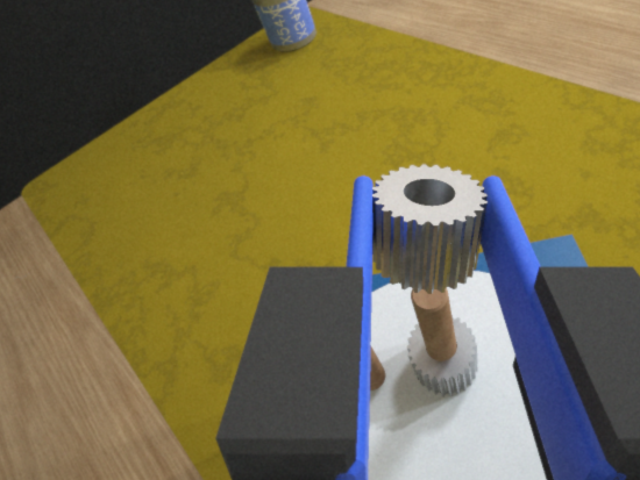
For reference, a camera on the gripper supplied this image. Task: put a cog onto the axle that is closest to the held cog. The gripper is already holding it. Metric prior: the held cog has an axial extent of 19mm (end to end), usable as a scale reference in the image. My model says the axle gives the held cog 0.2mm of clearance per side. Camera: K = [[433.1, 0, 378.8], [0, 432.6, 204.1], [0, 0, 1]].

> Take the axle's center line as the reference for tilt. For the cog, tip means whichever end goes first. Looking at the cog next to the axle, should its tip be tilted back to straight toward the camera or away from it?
Its tip should be tilted back away from the camera.

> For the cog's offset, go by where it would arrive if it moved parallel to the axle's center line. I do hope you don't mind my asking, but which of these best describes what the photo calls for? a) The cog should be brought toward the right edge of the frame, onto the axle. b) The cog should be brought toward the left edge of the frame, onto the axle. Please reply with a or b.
b

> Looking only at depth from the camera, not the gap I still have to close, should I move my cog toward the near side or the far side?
Toward the far side.

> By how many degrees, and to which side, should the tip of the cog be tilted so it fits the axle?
12.9° to the right

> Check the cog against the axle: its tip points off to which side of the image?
Left

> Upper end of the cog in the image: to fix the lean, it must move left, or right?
left
